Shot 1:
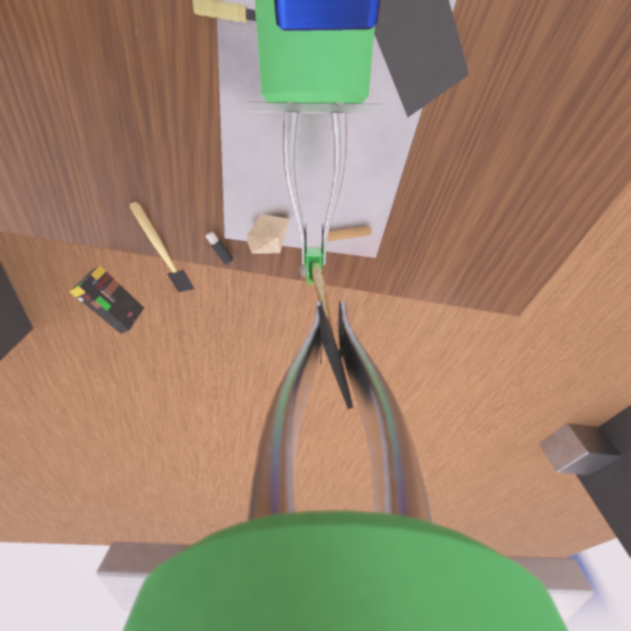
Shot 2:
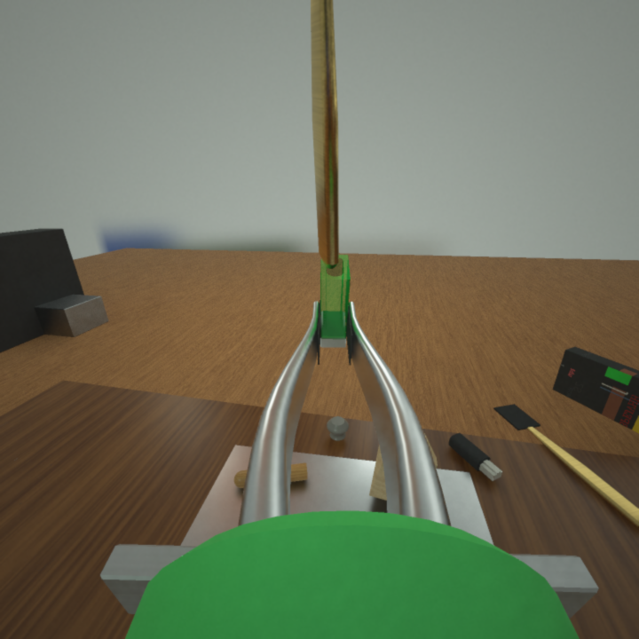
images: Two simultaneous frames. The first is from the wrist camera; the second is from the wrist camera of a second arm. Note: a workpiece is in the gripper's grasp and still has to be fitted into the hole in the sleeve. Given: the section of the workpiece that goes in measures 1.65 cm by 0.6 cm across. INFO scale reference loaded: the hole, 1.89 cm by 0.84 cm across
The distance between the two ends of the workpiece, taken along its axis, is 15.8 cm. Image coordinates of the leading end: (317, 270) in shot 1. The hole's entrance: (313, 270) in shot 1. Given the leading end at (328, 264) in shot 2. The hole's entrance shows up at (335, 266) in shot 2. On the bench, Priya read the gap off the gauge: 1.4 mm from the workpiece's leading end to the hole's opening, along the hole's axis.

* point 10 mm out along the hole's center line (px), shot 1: (313, 273)
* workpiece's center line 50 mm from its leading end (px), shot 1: (321, 288)
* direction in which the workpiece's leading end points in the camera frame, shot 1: [-0.04, -0.39, 0.92]
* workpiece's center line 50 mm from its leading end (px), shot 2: (325, 147)
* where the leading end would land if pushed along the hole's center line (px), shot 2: (328, 266)
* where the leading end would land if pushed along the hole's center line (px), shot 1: (317, 270)
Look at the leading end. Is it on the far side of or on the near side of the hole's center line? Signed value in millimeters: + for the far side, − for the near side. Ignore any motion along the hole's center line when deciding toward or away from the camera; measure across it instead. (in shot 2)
-0.4
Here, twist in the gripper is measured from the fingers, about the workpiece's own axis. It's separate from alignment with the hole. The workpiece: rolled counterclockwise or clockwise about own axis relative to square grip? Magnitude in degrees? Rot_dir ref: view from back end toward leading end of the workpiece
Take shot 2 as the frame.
counterclockwise, 20°
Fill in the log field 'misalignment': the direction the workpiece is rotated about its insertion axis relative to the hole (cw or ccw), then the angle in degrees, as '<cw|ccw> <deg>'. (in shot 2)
ccw 20
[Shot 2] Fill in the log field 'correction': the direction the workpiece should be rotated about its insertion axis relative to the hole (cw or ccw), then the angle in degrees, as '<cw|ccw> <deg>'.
cw 20
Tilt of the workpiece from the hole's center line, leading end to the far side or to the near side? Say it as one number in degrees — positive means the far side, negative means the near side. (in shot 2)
0
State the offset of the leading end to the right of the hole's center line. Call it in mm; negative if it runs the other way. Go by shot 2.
-3.1
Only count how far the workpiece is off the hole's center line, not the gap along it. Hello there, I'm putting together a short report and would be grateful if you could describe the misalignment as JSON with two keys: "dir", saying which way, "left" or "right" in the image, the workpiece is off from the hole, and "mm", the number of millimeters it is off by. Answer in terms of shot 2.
{"dir": "left", "mm": 3.1}
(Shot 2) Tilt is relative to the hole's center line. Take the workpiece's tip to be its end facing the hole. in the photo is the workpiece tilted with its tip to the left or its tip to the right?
right
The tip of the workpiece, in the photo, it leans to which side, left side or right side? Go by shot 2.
right
